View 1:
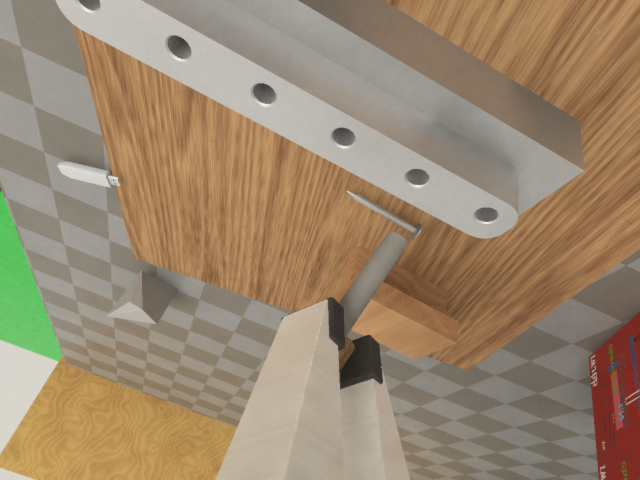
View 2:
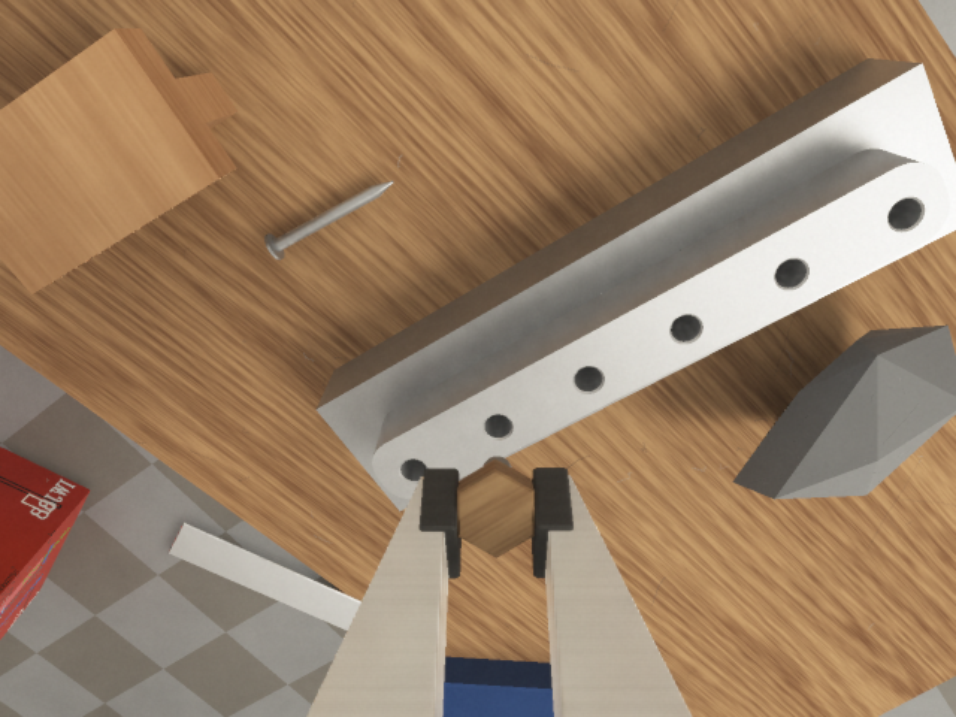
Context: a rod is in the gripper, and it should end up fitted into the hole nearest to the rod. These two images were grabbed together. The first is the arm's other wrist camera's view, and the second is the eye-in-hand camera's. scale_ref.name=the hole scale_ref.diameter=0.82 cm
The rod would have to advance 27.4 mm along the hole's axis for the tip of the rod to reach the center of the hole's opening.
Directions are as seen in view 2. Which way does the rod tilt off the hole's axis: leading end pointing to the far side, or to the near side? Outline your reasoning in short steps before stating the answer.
If it were straight, the rod would be seen about 35° from end-on
It's seen about 9° from end-on
Its tail end leans 35 - 9 = 26° to the near side, so its leading end points to the far side
So: Far side
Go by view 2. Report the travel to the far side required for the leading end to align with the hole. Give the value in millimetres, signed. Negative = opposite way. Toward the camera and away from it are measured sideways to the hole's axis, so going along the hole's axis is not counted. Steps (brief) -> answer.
View 2: leading end at (497, 470), hole at (497, 427)
View 1: leading end at (397, 238), hole at (417, 178)
Let g be the gap along the axis, d the offset away from view 2's camera, and s the offset to the right in view 2
s ≈ -0.3 mm
In view 2 it looks 11.4 mm out along the axis: 0.52 g + 0.85 d = 11.4
In view 1 it looks 20.6 mm out along the axis: 0.7 g - 0.39 d - 0.6 s = 20.6
Solving: g = 27.3 mm, d = -3.3 mm
So: 3.3
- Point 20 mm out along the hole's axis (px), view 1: (409, 219)
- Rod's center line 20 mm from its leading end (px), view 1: (364, 286)
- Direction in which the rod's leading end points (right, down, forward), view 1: [0.57, -0.78, 0.27]
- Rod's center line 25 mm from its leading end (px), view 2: (496, 488)
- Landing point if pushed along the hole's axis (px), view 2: (496, 418)
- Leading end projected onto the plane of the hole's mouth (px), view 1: (409, 181)
